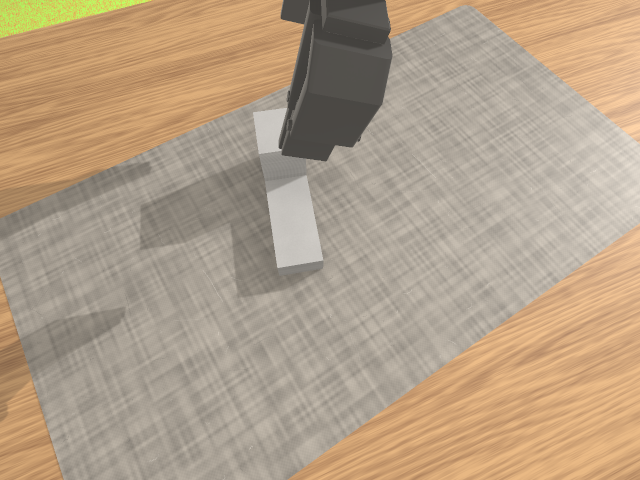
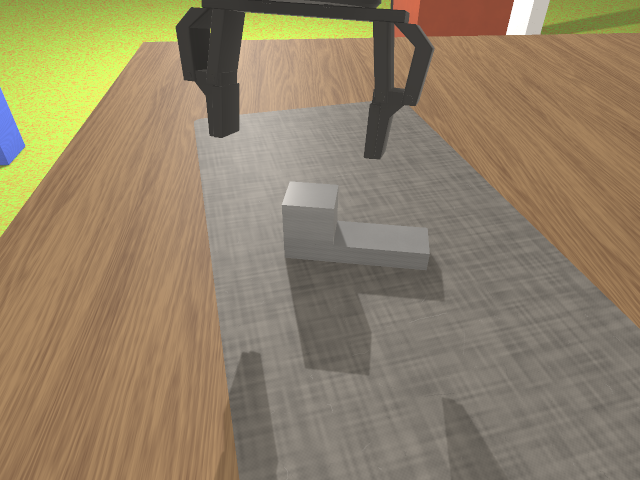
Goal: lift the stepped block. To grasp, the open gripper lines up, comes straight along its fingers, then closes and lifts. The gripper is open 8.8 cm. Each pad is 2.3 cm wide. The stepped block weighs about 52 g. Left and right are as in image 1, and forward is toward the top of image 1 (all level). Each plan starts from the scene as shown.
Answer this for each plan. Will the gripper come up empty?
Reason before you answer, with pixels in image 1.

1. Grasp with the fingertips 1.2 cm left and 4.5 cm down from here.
Open fingertips: (287, 84) and (286, 191)
Their height above the table: 2.1 cm
Way in: clear.
The fingers overlap it by 2.3 cm from their tips.
Width at the pads: 3.2 cm
Once gripped, the pads press on it head-on.
Weight: about 52 g
Center of mass: (286, 178)
The pads can hold that.
Answer: No.

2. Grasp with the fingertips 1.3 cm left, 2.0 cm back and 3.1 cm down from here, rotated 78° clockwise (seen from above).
Open fingertips: (209, 157) and (353, 130)
Their height above the table: 3.6 cm
Way in: clear.
The fingers overlap it by 0.9 cm from their tips.
Width at the pads: 2.7 cm
Once gripped, the pads press on it head-on.
Weight: about 52 g
Center of mass: (286, 178)
The pads can hold that.
Answer: No.

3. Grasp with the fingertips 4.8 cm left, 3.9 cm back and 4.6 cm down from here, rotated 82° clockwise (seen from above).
Open fingertips: (154, 195) and (298, 175)
Their height above the table: 2.0 cm
Way in: a finger hits the stepped block at (296, 148).
Answer: Yes.

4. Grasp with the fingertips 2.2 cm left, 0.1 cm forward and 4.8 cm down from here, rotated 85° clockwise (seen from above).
Open fingertips: (206, 141) and (338, 128)
Their height above the table: 1.9 cm
Way in: clear.
The fingers overlap it by 2.7 cm from their tips.
Width at the pads: 2.8 cm
Once gripped, the pads press on it head-on.
Weight: about 52 g
Center of mass: (286, 178)
The pads can hold that.
Answer: No.

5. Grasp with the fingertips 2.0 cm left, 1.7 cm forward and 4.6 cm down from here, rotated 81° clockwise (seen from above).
Open fingertips: (210, 123) and (339, 104)
Their height above the table: 2.1 cm
Way in: clear.
The fingers overlap it by 2.5 cm from their tips.
Width at the pads: 2.6 cm
Once gripped, the pads press on it head-on.
Weight: about 52 g
Center of mass: (286, 178)
The pads can hold that.
Answer: No.
